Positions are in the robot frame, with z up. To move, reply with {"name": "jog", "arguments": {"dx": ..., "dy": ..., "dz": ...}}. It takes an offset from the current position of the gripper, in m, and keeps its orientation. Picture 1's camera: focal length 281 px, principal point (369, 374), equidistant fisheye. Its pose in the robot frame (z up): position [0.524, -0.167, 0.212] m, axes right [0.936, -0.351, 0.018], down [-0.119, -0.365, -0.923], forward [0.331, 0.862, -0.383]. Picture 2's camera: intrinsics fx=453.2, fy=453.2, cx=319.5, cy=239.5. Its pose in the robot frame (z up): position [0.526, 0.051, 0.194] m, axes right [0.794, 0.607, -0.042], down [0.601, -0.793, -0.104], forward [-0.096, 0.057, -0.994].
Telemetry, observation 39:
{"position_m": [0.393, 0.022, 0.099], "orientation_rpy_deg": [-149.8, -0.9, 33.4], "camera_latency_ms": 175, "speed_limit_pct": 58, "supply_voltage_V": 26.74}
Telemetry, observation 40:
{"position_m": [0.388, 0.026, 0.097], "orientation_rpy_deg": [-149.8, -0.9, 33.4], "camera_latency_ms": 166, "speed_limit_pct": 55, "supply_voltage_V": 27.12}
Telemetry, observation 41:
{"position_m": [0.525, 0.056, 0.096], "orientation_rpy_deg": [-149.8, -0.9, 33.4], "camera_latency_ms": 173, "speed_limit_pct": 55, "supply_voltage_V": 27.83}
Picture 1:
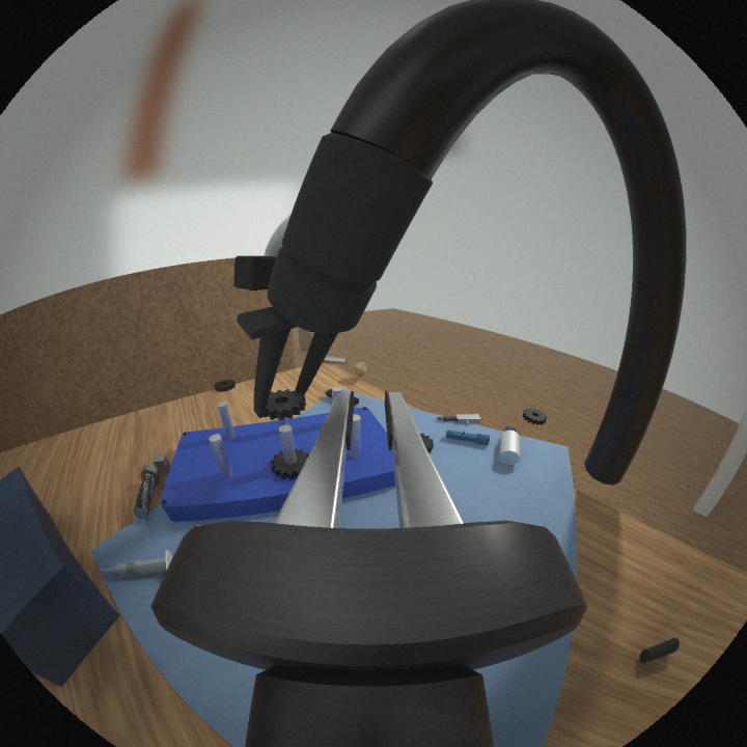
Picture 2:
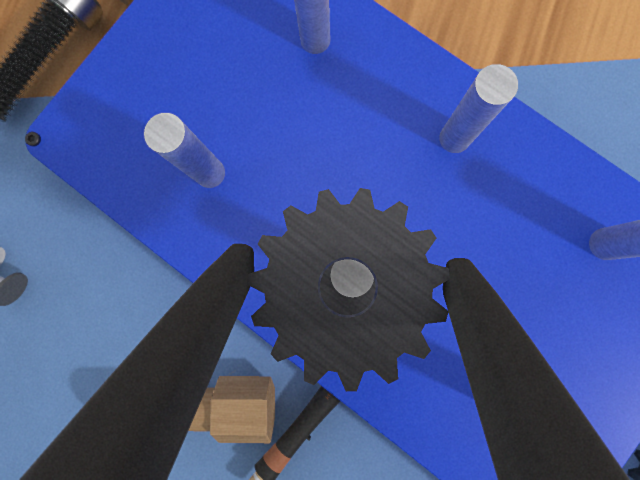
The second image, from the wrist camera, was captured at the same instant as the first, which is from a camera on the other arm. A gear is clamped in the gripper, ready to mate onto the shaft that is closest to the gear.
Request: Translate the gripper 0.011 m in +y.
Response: {"name": "jog", "arguments": {"dx": 0.000, "dy": 0.011, "dz": 0.000}}

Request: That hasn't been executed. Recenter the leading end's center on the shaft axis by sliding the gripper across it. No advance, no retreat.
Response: {"name": "jog", "arguments": {"dx": -0.001, "dy": 0.004, "dz": 0.000}}
